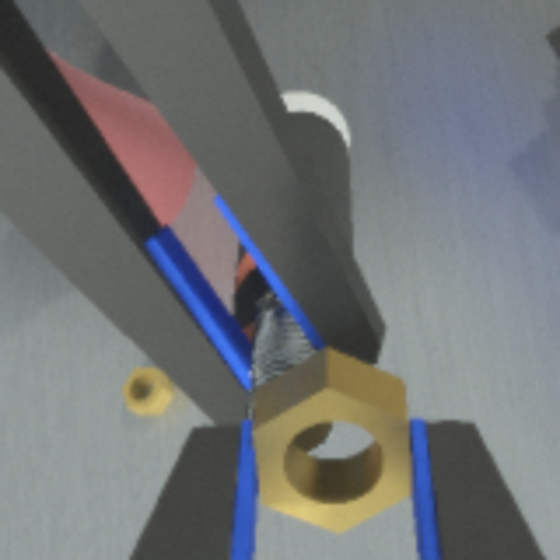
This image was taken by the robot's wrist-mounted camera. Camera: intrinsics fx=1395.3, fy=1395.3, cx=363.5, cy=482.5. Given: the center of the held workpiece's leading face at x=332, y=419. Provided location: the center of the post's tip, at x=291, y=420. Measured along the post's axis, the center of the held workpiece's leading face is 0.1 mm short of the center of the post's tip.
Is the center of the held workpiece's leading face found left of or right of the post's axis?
Right
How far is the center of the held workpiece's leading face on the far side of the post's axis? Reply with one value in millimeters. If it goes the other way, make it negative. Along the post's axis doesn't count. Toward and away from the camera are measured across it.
0
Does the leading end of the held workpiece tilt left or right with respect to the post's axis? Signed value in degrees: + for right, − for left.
0
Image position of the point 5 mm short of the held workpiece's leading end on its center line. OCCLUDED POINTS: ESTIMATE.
x=333, y=444
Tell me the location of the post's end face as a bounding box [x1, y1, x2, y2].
[247, 383, 335, 456]
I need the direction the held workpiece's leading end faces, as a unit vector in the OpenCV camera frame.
[-0.03, -0.58, 0.82]
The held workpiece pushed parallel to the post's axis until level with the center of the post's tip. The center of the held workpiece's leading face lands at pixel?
x=332, y=418
